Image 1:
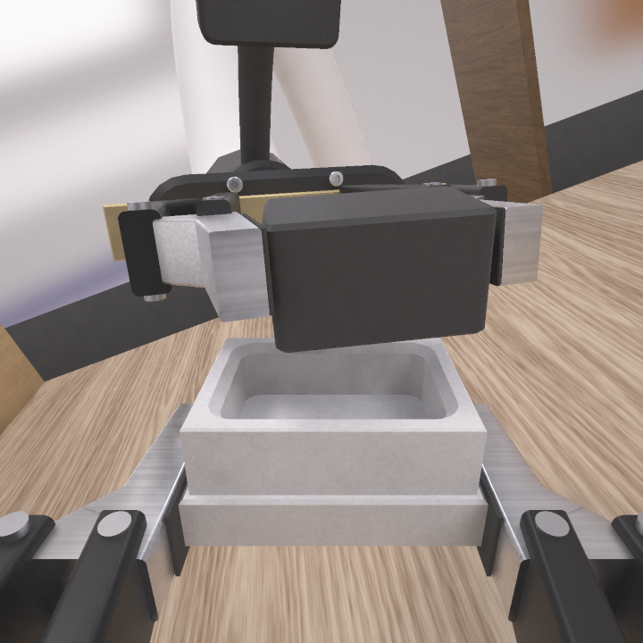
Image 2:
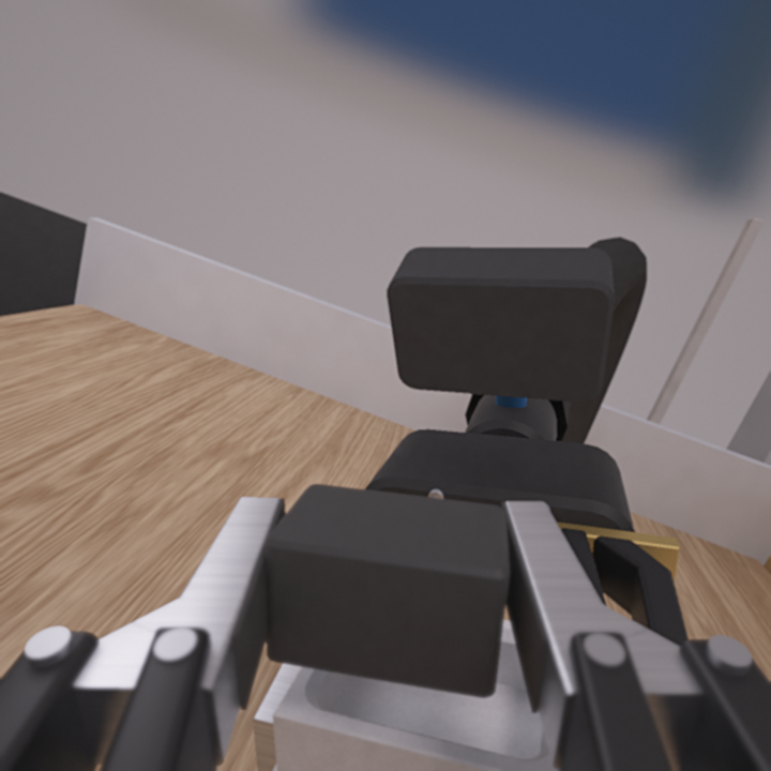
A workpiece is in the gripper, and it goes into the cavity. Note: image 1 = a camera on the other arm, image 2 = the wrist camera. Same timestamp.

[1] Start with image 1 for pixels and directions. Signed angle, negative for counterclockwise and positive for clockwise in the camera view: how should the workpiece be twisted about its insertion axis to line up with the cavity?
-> 7°
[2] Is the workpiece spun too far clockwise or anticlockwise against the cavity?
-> anticlockwise
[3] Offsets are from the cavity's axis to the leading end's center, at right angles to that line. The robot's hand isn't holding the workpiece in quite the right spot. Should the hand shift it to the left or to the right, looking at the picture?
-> It should shift it to the left.
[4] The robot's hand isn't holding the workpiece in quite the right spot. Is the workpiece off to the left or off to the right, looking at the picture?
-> It's off to the right.
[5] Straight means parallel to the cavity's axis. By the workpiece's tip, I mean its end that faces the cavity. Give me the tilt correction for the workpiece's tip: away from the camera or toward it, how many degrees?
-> Toward the camera, 3°
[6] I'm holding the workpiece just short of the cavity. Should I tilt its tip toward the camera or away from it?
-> Toward the camera.
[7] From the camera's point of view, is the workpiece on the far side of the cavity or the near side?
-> The far side
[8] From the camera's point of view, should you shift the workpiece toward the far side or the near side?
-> The near side
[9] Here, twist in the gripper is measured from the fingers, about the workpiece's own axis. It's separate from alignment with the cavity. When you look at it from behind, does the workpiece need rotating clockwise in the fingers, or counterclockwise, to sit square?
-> counterclockwise
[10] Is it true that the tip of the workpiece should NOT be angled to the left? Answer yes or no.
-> no
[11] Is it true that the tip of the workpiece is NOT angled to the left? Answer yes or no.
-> yes
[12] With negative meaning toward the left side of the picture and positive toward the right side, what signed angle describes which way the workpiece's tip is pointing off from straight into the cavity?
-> +3°
